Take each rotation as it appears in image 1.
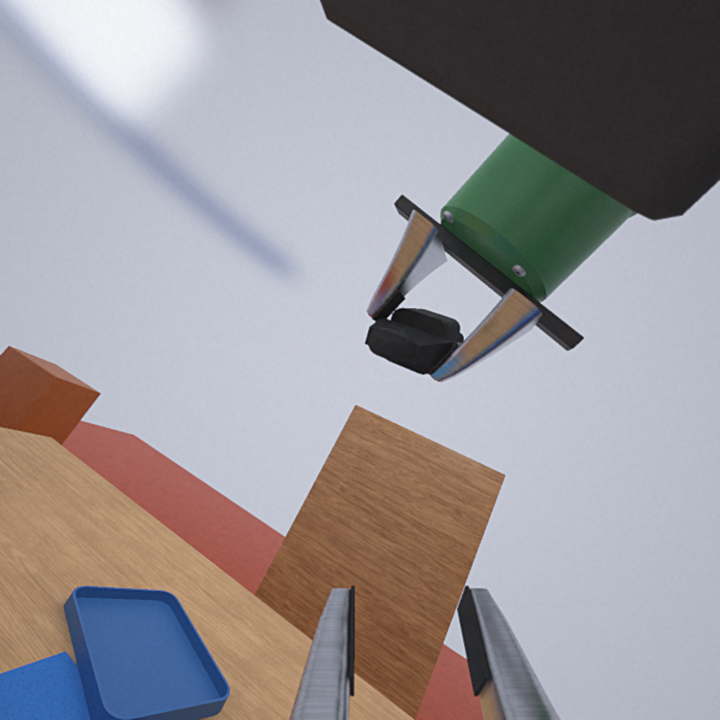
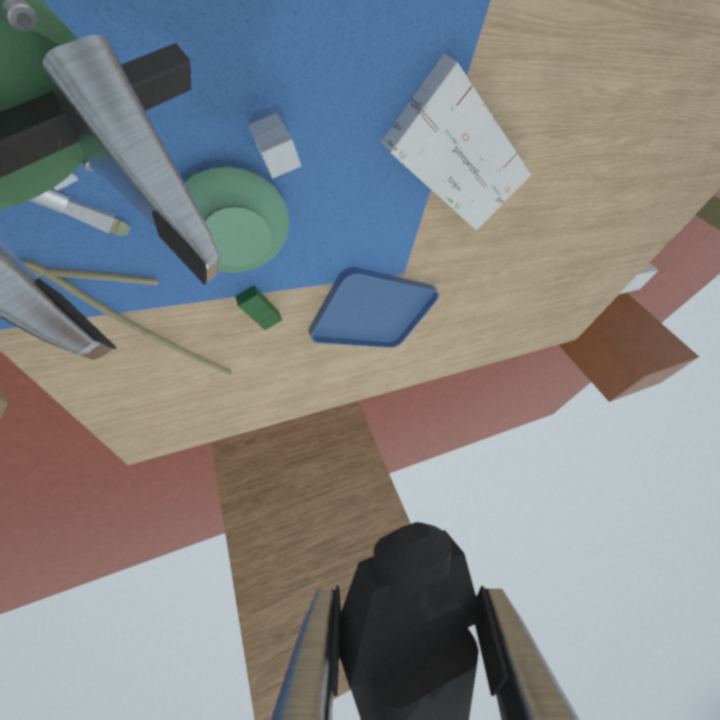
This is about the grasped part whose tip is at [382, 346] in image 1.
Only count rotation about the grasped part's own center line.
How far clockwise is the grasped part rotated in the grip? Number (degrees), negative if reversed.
-23

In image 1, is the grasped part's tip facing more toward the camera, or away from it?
Toward
